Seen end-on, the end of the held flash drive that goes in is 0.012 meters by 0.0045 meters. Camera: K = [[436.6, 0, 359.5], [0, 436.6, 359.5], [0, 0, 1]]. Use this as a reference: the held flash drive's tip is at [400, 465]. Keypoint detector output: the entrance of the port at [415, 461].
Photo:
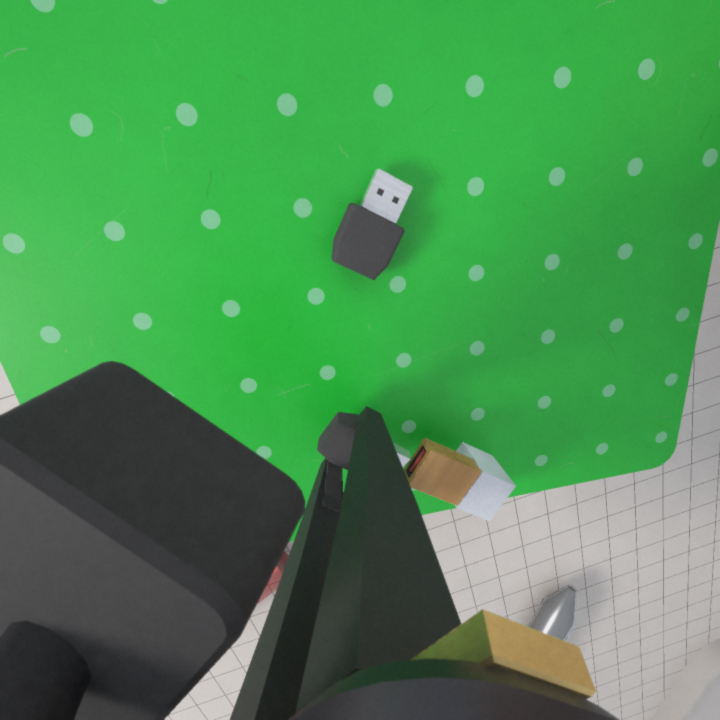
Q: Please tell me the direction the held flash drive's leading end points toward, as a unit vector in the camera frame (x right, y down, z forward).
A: [0.85, 0.45, 0.26]

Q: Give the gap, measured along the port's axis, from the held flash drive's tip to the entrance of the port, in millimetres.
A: 4.4 mm

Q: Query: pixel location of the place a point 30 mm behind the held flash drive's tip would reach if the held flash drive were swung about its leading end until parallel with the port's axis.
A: [327, 435]

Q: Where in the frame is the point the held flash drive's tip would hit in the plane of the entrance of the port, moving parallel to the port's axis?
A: [410, 469]

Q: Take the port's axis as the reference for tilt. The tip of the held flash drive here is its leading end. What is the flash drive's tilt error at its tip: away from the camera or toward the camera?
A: The tip is off by 2° toward the camera.

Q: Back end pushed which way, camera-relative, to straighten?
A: Toward the camera.

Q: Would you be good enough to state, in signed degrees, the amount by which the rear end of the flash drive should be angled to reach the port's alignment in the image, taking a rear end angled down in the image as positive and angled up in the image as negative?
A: +3°

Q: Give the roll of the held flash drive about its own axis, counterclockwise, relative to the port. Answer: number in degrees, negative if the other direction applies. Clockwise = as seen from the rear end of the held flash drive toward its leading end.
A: -14

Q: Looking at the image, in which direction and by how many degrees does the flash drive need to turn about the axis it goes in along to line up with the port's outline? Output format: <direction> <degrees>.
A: counterclockwise 14

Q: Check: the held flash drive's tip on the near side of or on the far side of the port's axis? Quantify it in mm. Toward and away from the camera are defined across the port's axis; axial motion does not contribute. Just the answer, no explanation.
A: Far side, 1.5 mm

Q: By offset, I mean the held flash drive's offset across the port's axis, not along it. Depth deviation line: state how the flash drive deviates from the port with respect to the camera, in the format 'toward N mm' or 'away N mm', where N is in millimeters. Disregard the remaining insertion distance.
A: away 1.5 mm
